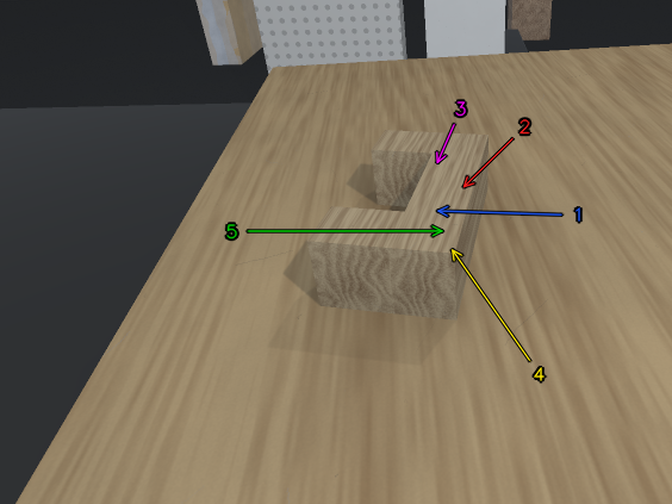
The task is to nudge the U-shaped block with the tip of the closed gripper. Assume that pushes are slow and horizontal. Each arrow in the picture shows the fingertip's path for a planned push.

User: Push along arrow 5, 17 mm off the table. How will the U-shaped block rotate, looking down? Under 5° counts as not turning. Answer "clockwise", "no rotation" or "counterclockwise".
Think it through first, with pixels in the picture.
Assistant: The push goes from (247, 231) to (441, 231).
In the picture, it goes mostly right.
The center of mass is at (425, 210). Projected to the push's height, it's at (425, 201).
The push's line passes below the center of mass.
Pushing right, below the center of mass, turns it counterclockwise.
Answer: counterclockwise
